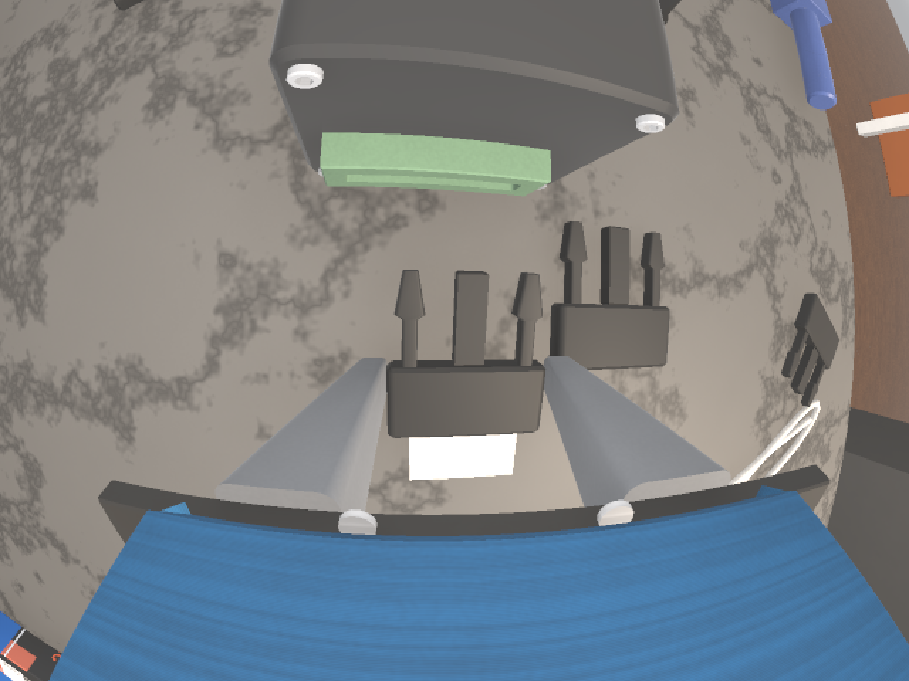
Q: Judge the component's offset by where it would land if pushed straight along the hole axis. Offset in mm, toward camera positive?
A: -14 mm
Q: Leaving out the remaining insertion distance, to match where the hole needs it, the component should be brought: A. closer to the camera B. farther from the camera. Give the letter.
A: A
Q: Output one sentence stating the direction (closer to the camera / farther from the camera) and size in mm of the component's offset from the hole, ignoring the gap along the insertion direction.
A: The component is 14 mm farther from the camera.
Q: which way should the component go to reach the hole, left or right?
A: left
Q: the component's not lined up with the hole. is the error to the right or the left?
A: to the right
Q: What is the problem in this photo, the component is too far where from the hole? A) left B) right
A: B
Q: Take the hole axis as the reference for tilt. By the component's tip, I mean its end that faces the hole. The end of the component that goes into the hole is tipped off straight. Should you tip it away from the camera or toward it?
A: away
